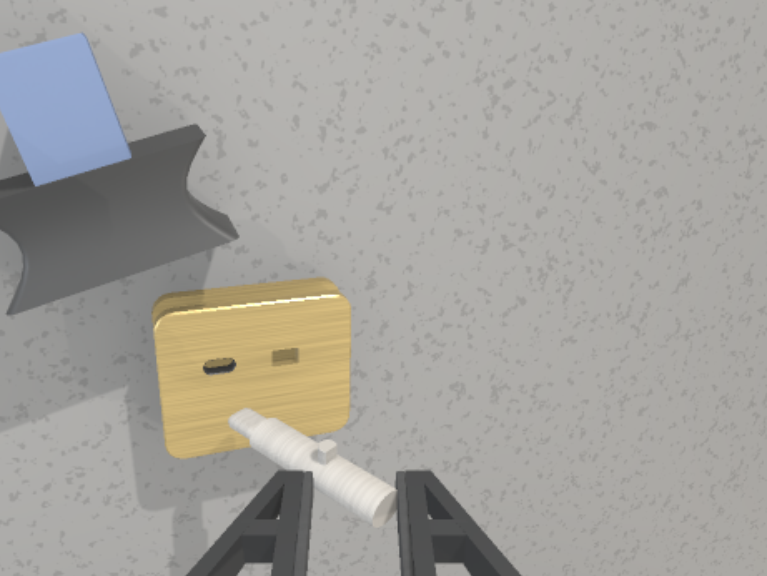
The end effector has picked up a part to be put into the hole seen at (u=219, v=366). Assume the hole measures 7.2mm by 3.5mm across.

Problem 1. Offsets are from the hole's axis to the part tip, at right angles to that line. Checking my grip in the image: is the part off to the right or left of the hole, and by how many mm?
Right, 0.9 mm
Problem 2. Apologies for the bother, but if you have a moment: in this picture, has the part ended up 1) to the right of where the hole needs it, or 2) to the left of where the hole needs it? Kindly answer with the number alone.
1
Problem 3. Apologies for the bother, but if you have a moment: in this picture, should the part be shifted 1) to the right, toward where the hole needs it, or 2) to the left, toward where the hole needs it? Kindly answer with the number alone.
2
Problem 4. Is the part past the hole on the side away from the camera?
Yes
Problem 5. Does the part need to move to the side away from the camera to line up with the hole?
No
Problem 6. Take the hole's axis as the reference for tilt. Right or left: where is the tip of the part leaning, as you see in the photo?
left
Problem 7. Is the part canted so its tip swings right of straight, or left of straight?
Left
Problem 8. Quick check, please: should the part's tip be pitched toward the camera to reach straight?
No
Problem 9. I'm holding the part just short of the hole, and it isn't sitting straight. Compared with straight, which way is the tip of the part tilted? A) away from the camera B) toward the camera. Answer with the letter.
B
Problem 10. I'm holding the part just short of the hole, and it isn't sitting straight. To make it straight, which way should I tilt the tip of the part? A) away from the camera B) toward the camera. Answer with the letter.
A
